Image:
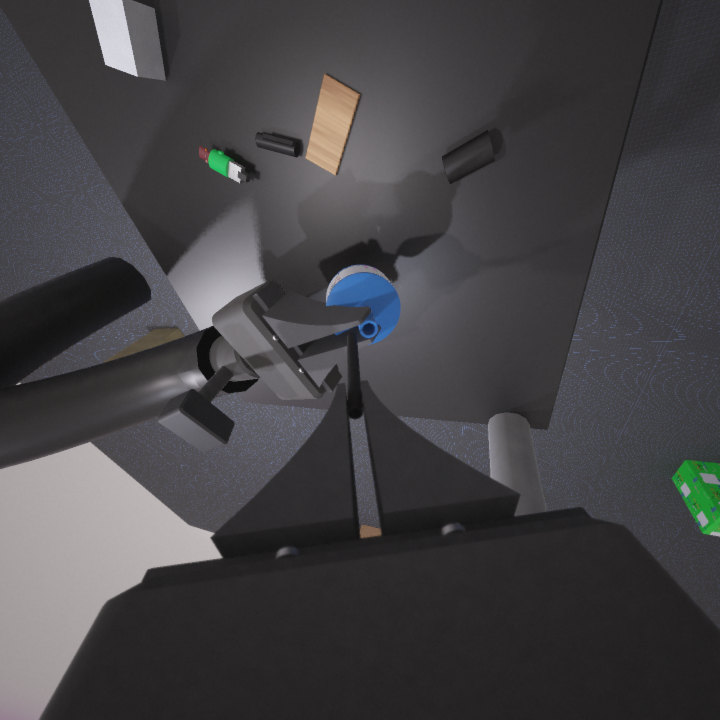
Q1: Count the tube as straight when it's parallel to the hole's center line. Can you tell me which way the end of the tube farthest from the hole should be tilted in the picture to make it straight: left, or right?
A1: Right

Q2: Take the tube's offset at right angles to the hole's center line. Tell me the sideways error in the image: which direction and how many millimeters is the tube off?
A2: Left, 12 mm

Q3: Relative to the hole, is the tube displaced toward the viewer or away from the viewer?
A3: Away from the viewer
